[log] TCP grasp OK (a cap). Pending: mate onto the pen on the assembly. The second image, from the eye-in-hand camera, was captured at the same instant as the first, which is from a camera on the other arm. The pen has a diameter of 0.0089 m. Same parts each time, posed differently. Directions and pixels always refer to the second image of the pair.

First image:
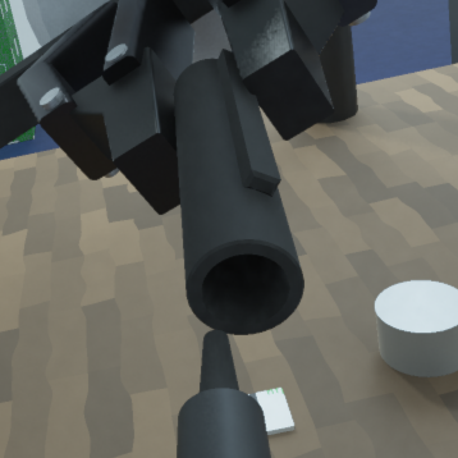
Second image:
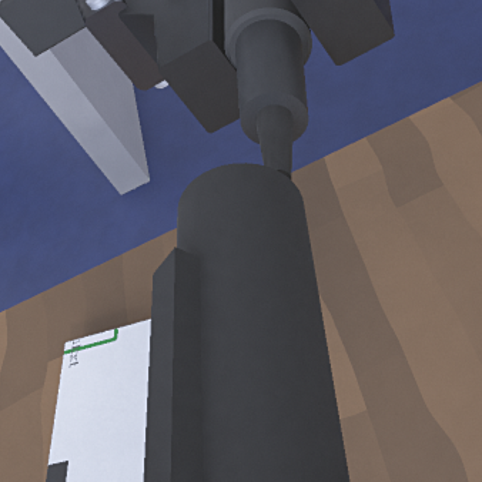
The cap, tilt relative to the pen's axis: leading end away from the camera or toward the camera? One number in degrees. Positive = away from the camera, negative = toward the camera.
0
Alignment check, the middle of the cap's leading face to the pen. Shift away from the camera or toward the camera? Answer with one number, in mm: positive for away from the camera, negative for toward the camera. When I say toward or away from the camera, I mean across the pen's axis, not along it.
0.3
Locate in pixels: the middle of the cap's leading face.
(240, 210)

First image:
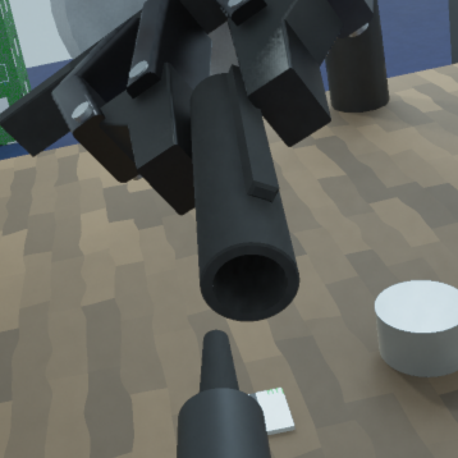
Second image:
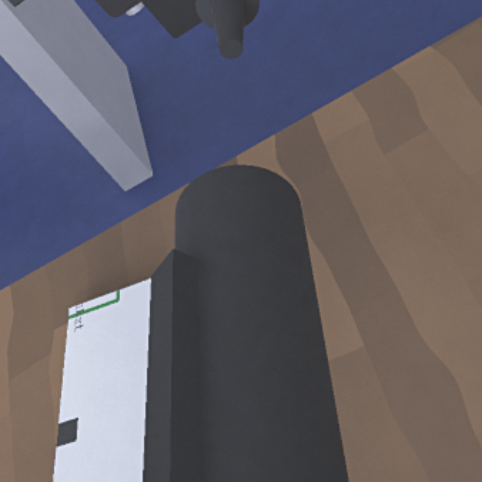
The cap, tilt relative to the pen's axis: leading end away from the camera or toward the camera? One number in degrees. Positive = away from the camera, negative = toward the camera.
0
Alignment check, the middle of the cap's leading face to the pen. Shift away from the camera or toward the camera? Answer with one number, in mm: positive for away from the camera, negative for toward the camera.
-8.6
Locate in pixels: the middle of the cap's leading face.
(238, 212)

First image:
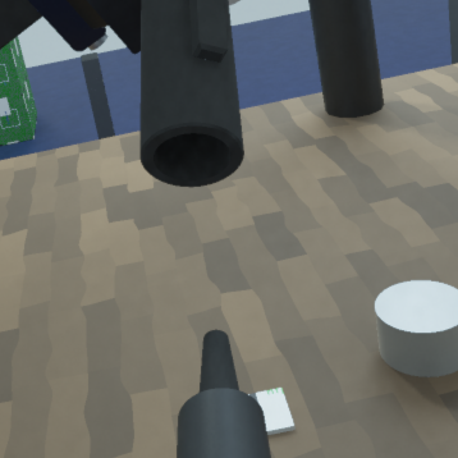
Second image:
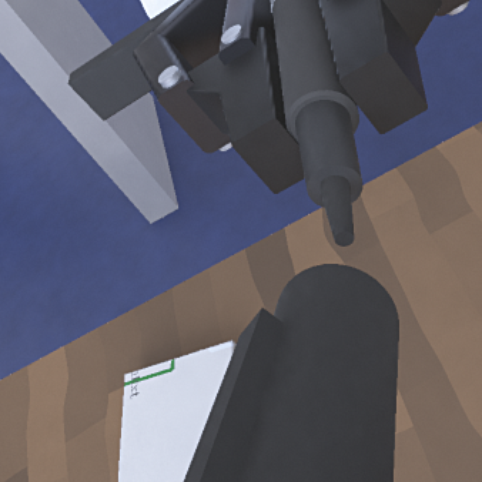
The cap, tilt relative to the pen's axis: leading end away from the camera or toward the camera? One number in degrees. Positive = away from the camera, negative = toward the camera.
21
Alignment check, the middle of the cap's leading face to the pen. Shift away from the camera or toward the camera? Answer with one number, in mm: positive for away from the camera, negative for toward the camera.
9.4
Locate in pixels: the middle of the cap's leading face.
(337, 319)

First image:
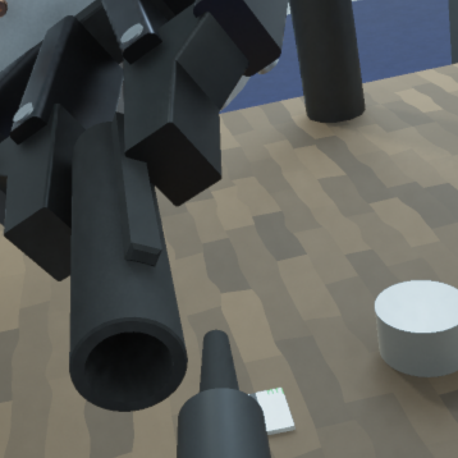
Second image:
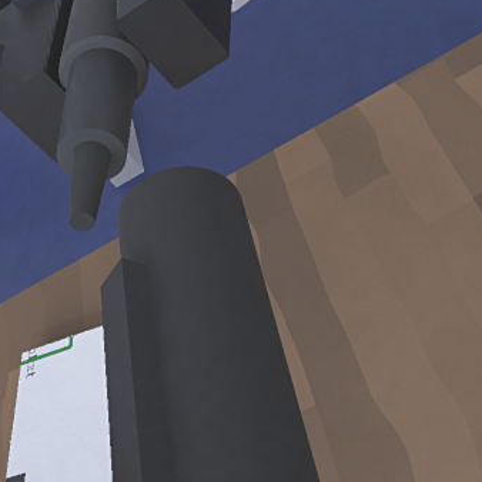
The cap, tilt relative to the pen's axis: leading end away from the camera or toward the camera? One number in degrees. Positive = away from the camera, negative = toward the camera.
2
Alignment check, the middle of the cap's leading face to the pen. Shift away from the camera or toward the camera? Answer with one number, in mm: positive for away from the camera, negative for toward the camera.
3.0
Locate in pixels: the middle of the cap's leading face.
(180, 214)

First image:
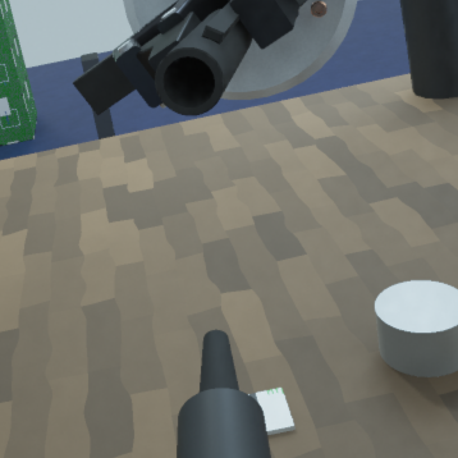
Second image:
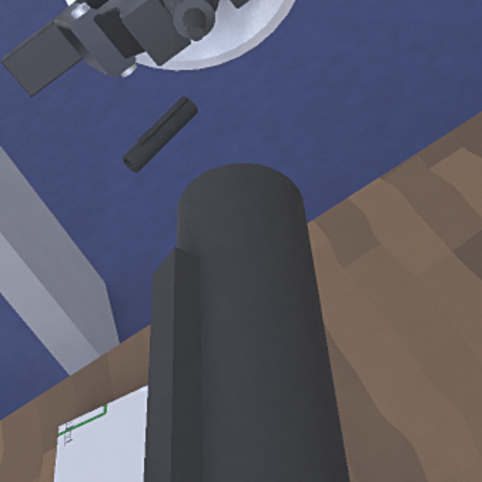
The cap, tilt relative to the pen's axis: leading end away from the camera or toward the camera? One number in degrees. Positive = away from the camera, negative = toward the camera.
-15
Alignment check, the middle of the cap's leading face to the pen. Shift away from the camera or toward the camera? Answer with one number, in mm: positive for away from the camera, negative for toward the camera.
0.4
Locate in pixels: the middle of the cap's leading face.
(240, 210)
